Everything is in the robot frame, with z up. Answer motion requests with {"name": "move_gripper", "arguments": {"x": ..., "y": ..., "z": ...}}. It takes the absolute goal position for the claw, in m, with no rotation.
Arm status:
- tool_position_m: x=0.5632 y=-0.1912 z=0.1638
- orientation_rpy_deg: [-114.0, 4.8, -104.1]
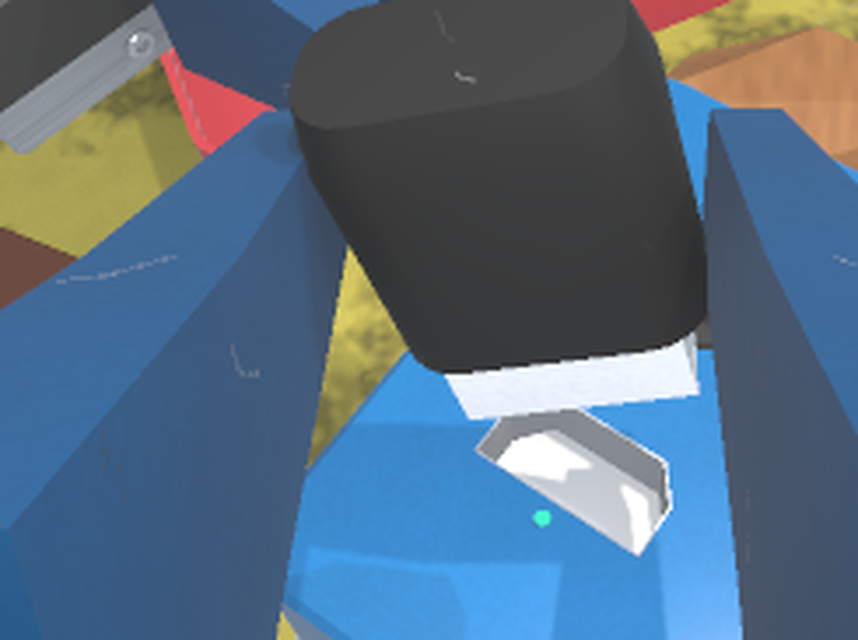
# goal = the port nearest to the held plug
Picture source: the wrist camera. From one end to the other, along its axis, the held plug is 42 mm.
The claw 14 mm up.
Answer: {"name": "move_gripper", "arguments": {"x": 0.5632, "y": -0.1912, "z": 0.1778}}
